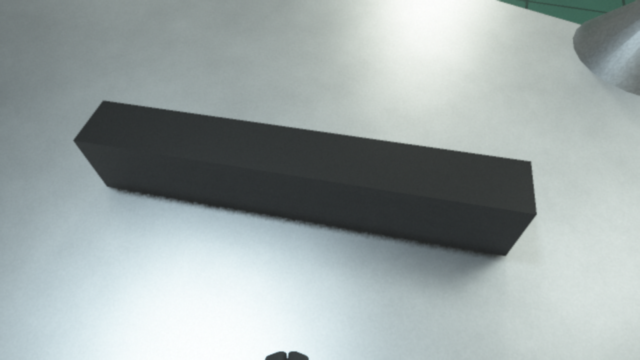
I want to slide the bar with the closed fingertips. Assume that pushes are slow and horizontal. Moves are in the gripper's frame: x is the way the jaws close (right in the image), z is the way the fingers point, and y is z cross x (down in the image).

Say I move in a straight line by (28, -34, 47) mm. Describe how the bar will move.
It slides, and turns counterclockwise by about 15° (seen from above).

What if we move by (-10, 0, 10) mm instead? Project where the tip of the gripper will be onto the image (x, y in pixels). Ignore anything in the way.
(252, 332)

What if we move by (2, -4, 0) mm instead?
(297, 345)

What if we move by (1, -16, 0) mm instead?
(290, 300)
